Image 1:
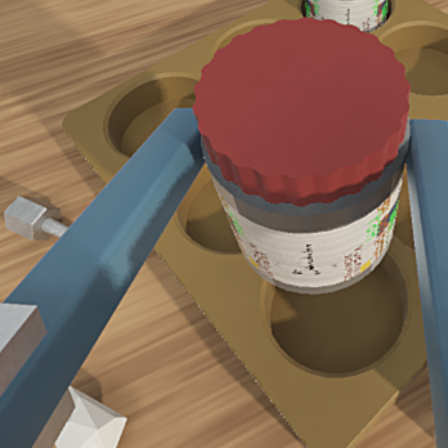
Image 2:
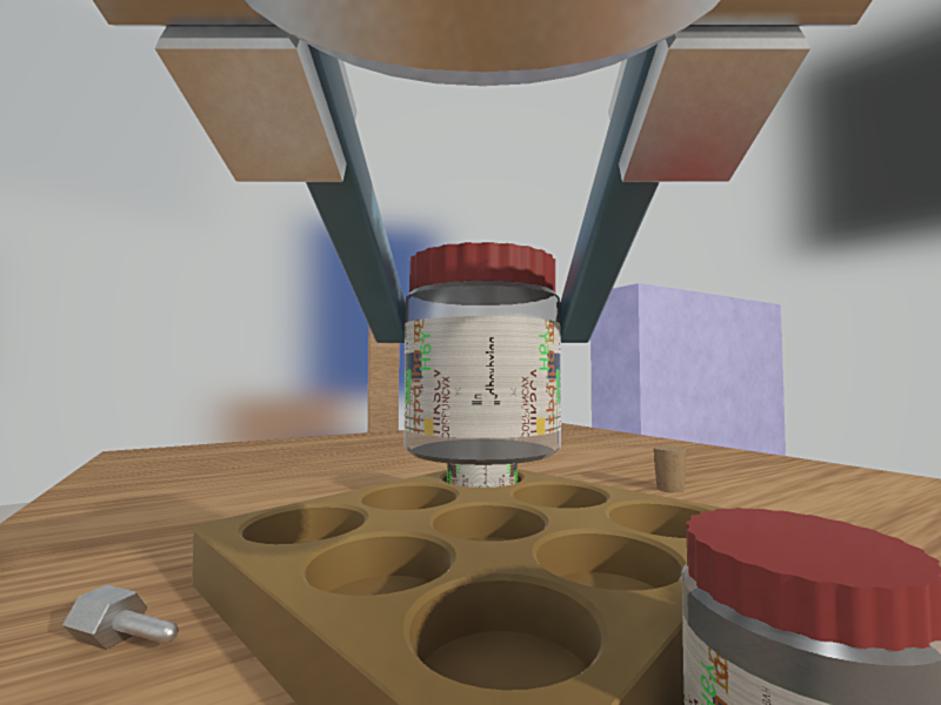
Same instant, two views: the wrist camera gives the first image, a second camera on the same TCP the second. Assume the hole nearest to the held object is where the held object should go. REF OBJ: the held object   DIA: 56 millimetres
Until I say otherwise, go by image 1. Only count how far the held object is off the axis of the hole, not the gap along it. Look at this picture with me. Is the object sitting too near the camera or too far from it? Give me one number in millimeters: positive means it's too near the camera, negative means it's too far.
-8 mm
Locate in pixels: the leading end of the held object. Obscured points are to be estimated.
[315, 219]
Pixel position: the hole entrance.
[336, 295]
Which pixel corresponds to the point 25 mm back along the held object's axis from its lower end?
[311, 182]
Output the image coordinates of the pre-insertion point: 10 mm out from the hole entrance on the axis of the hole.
[335, 286]
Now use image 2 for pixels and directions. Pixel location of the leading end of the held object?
[482, 450]
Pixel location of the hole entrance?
[504, 618]
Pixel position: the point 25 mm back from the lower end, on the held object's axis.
[482, 380]
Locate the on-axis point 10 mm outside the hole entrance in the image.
[504, 588]
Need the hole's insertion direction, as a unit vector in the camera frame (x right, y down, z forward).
[0.00, 1.00, -0.05]
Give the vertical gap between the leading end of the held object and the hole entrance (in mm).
55
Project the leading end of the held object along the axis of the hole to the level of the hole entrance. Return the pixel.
[482, 607]
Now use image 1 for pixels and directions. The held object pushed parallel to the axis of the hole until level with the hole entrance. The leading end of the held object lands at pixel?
[321, 277]
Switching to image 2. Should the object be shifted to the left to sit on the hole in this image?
No
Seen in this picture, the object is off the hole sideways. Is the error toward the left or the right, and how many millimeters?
Toward the left, 8 mm
